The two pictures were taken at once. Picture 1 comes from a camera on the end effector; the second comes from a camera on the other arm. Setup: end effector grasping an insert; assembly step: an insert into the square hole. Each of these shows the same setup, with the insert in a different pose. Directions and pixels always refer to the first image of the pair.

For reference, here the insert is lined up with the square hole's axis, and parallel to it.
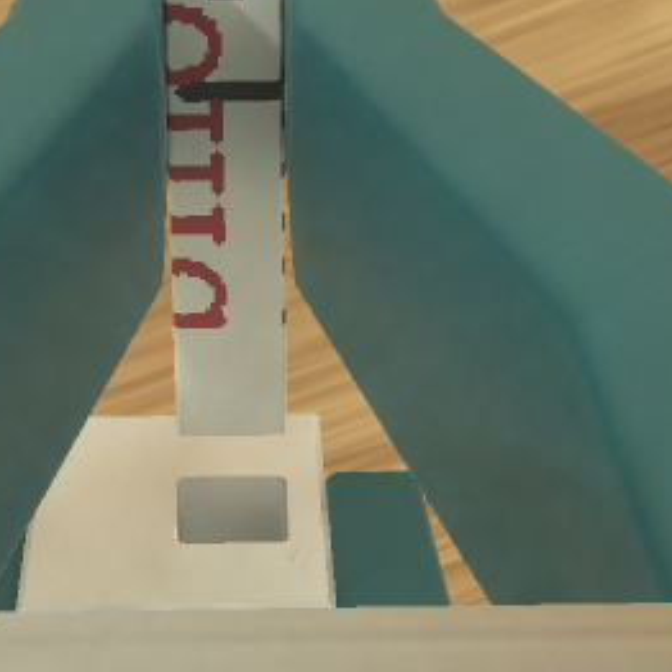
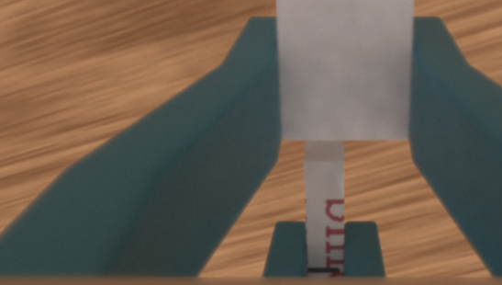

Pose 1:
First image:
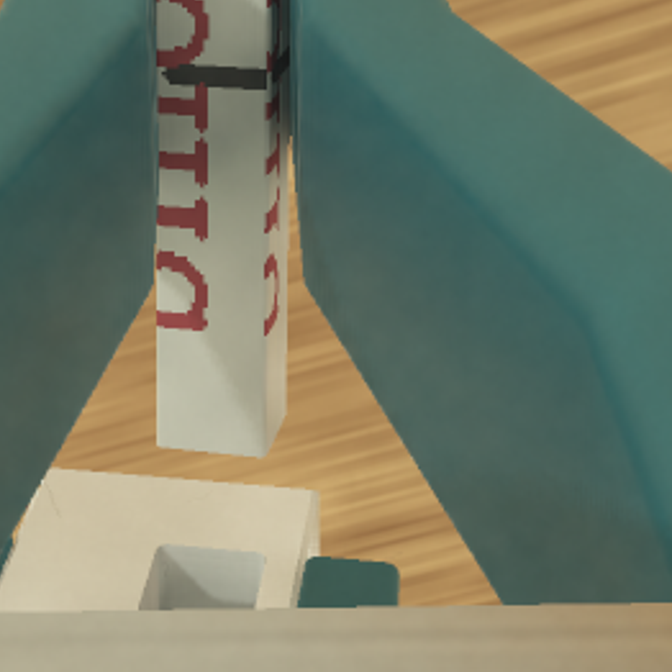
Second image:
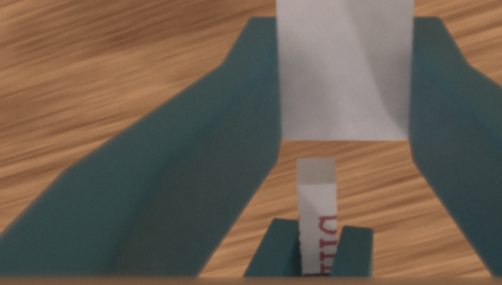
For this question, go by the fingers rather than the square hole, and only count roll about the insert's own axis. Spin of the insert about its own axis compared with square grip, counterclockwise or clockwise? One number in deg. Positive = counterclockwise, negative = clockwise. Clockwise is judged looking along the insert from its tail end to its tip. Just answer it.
-13
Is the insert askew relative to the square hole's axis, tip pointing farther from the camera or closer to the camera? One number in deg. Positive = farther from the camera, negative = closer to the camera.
-9
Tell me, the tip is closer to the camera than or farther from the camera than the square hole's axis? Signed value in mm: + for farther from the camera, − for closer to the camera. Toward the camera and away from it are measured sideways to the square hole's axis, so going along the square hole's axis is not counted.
-0.5

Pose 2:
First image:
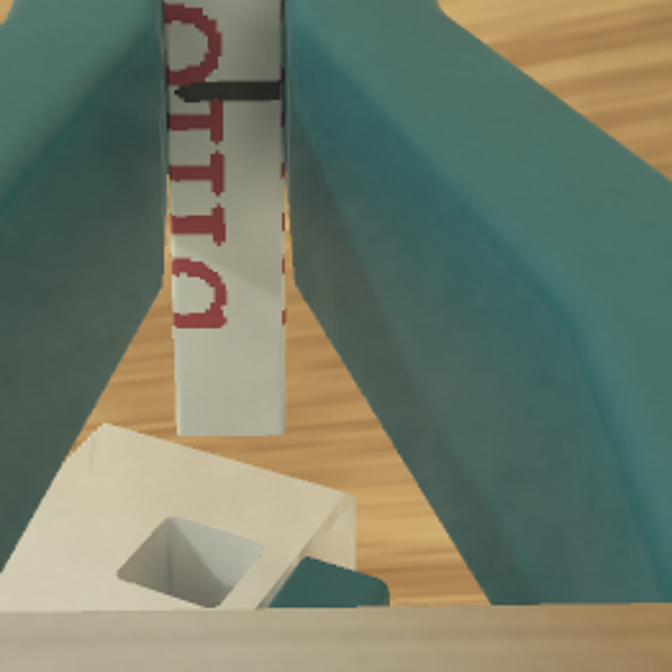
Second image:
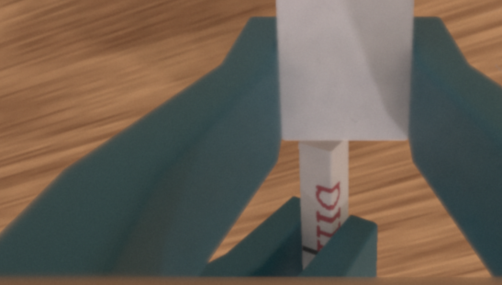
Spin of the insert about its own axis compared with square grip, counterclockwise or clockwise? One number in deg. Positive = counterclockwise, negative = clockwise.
0
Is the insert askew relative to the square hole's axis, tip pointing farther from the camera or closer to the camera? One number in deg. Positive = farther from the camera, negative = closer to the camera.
0
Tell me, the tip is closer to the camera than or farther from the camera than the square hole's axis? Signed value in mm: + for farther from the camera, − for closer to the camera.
6.2

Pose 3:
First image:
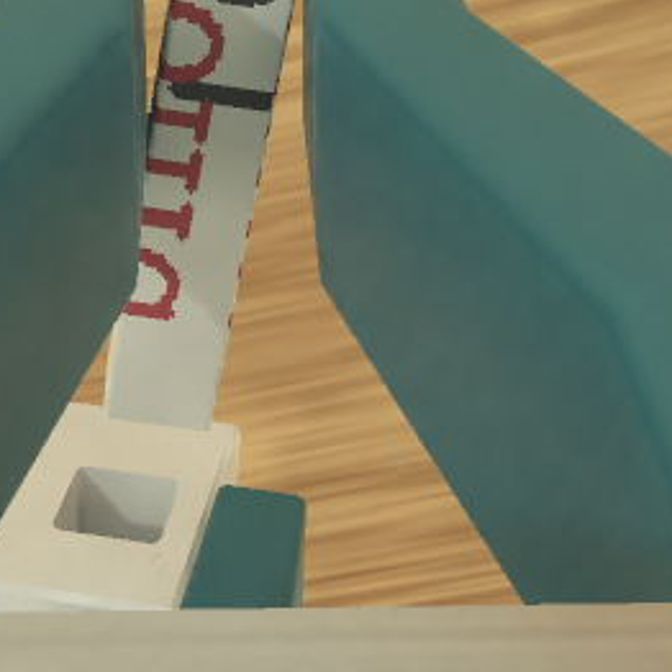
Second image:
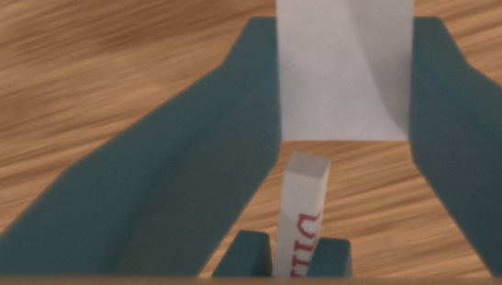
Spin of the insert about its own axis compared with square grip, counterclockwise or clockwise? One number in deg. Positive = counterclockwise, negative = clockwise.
0
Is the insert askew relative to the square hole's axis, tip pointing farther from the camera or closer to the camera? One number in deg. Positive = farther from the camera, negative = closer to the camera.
2
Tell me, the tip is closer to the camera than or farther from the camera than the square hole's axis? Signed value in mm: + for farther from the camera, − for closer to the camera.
-2.6

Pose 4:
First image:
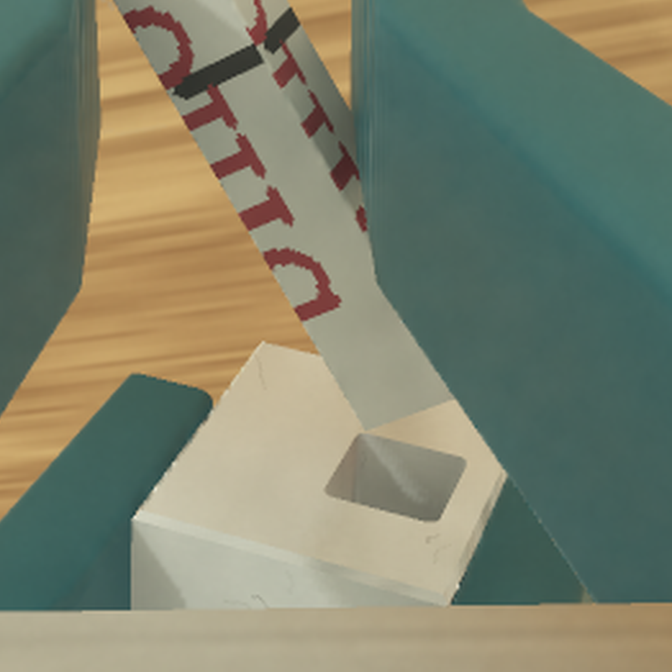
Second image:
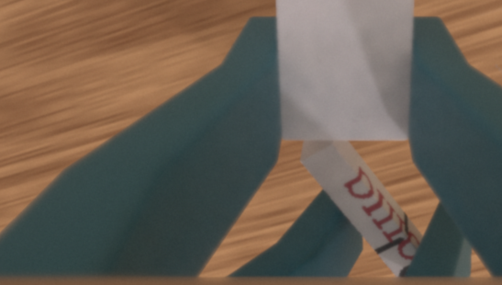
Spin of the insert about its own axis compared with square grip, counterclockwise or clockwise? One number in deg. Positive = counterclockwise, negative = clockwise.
-22
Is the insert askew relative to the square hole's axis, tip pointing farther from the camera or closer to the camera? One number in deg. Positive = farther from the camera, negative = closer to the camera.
-10
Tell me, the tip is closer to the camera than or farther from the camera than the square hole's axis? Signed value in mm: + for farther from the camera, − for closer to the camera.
0.3

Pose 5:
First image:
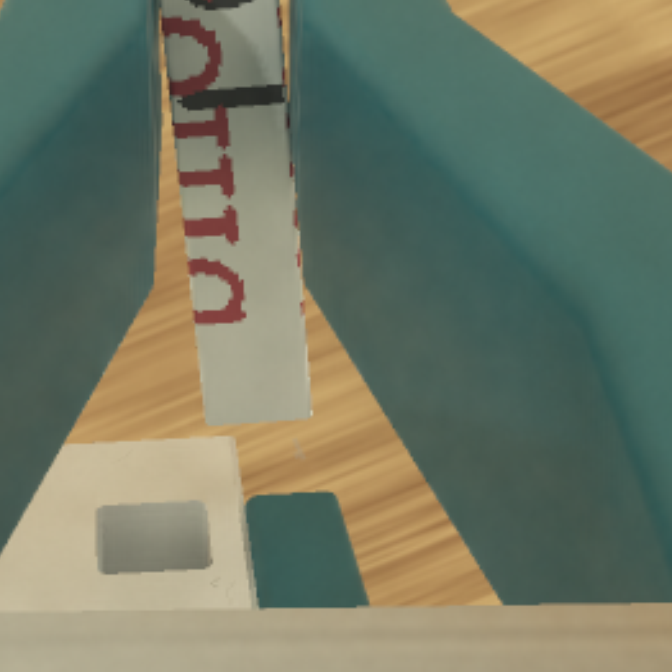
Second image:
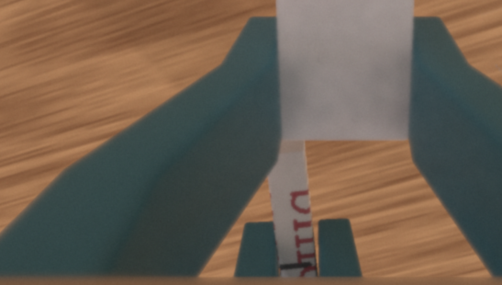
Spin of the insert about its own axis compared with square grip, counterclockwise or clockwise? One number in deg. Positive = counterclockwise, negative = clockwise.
0
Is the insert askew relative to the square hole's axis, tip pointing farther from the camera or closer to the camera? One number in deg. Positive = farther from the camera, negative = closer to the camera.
4
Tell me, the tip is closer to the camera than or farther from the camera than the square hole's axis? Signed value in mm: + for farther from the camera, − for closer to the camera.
5.1
